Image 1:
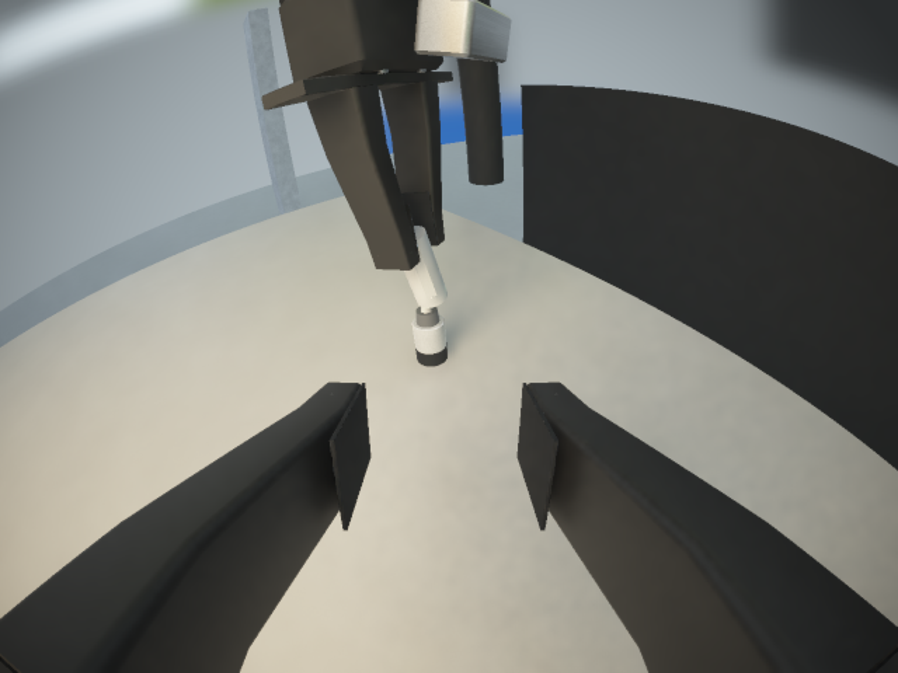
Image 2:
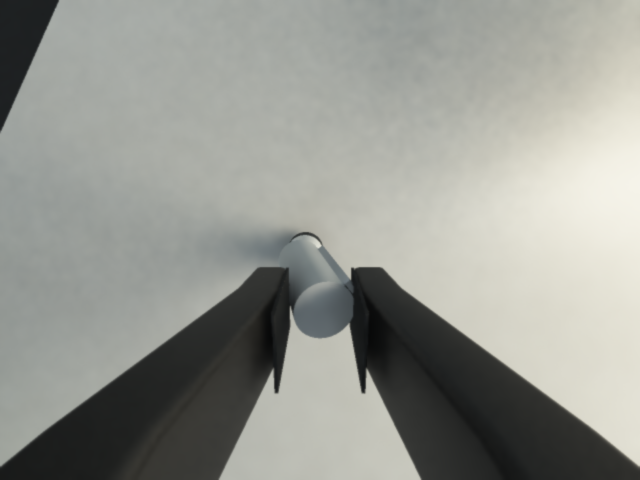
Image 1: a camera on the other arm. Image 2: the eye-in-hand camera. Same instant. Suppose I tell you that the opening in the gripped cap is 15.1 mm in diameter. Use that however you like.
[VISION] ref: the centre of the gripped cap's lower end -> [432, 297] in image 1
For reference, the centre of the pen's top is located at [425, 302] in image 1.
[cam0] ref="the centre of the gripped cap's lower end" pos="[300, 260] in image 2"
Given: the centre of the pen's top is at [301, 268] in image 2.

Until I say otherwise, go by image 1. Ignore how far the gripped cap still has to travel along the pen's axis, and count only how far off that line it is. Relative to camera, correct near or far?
Far

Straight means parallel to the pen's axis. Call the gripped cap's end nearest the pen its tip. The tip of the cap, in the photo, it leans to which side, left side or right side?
right

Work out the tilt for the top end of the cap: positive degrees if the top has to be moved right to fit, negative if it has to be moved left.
+12°

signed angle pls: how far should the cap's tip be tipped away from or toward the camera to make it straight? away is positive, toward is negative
-8°

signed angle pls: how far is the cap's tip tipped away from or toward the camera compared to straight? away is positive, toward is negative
+8°

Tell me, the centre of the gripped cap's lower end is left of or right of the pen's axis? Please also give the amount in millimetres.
4.2 mm right

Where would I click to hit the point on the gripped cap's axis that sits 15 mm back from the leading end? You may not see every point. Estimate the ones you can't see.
[424, 277]

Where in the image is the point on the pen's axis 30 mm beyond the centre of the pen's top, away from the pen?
[420, 255]

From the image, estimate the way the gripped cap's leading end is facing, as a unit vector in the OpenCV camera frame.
[0.27, 0.66, 0.70]

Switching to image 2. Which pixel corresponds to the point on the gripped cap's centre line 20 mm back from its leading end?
[309, 279]

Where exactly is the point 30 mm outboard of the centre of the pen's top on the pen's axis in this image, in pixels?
[296, 292]

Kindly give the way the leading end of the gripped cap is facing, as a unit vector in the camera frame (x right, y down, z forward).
[-0.23, -0.28, 0.93]

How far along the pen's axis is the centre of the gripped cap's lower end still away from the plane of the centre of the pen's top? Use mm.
3.8 mm

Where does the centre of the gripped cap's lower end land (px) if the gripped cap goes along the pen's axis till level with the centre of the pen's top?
[300, 258]

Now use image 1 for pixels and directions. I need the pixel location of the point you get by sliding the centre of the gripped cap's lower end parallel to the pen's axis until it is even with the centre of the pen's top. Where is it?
[433, 303]
